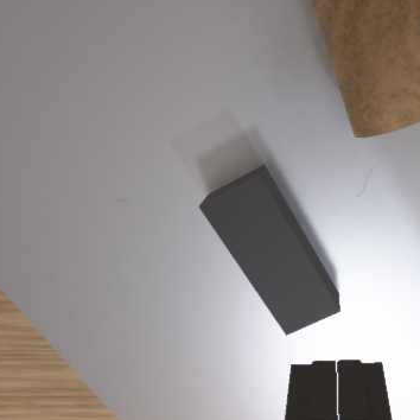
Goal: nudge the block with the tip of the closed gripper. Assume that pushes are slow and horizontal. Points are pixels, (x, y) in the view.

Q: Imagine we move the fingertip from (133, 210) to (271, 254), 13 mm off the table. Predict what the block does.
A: It slides, and turns clockwise by about 25° (seen from above).
